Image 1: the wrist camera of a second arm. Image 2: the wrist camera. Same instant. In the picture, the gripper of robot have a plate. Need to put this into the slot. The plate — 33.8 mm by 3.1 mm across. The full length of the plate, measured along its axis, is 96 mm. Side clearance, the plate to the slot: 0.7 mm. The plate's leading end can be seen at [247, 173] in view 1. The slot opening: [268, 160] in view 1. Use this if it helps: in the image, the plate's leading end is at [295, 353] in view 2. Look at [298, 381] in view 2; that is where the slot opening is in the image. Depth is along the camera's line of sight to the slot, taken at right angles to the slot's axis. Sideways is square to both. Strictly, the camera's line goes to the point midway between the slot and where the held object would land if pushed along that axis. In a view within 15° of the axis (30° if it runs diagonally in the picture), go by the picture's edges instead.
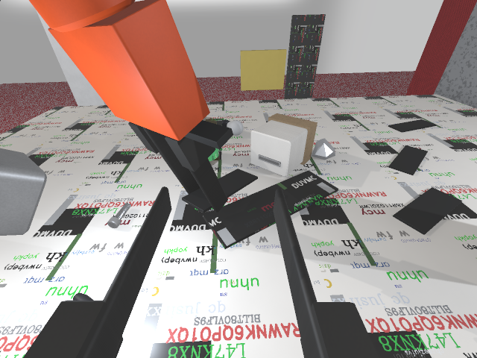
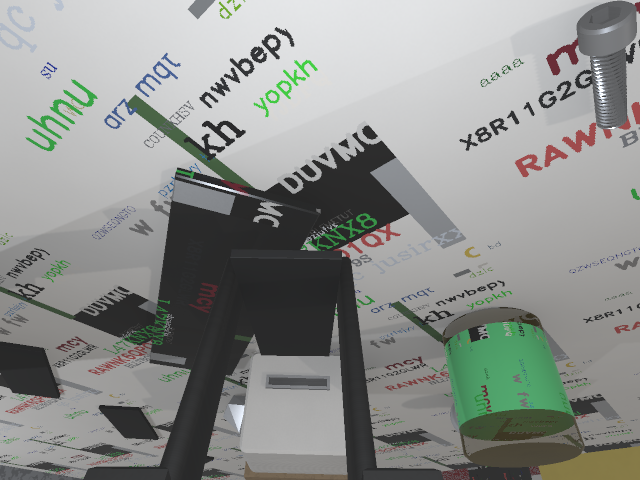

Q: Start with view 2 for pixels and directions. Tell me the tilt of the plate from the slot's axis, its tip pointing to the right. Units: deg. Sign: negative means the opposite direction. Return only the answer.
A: +0.6
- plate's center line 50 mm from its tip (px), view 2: [291, 313]
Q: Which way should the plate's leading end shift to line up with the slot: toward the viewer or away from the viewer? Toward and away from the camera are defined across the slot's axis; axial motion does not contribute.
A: away
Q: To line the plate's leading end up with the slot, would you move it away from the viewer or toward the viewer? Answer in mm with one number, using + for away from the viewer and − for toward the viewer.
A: +5.6
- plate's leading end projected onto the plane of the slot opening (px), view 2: [297, 391]
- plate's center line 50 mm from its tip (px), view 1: [222, 188]
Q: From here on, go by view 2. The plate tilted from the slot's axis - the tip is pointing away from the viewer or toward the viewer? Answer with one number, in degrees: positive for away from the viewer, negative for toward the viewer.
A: +6.9
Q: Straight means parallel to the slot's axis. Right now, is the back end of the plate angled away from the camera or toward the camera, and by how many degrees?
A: Toward the camera, 6.9 degrees
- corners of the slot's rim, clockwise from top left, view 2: [269, 377], [327, 378], [327, 386], [268, 384]
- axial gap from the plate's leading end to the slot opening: 52.8 mm
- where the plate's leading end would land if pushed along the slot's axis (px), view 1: [269, 157]
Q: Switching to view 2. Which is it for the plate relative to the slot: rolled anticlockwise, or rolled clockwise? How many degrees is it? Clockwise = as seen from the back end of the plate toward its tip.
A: anticlockwise, 1.1°
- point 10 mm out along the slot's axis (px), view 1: [265, 163]
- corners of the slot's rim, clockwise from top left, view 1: [259, 156], [279, 163], [278, 165], [259, 158]
